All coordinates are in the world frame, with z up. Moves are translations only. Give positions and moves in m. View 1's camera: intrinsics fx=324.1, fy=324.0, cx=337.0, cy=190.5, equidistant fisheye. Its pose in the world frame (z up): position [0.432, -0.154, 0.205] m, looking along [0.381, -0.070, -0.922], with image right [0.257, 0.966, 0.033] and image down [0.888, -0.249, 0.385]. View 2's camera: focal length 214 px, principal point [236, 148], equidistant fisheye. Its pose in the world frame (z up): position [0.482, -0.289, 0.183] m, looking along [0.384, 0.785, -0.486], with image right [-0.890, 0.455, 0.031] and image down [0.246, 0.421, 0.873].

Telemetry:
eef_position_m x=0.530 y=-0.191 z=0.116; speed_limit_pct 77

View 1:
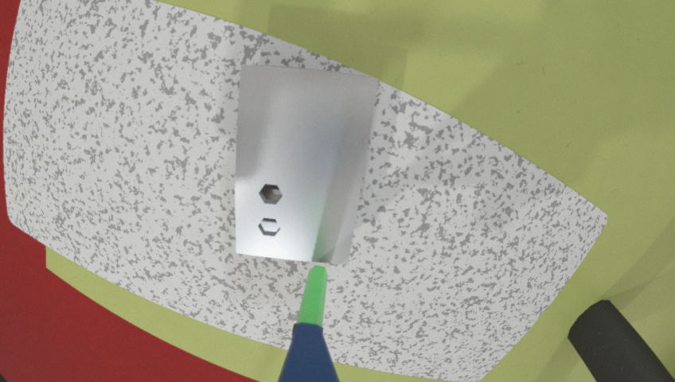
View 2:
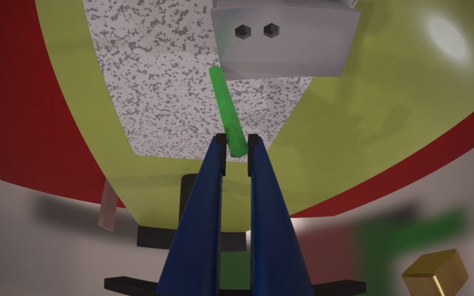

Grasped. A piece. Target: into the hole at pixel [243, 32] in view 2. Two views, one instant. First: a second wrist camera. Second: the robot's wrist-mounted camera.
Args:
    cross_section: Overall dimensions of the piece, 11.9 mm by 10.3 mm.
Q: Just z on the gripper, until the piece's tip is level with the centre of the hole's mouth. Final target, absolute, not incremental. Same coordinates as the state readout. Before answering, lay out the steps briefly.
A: Now at x=0.530 y=-0.191 z=0.116
Move by x=0.000 y=0.000 z=-0.005
x: 0.530 + 0.000 = 0.530
y: -0.191 + 0.000 = -0.191
z: 0.116 - 0.005 = 0.111
Final answer: x=0.530 y=-0.191 z=0.111
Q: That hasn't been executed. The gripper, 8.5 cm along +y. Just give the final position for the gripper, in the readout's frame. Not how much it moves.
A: x=0.530 y=-0.106 z=0.116
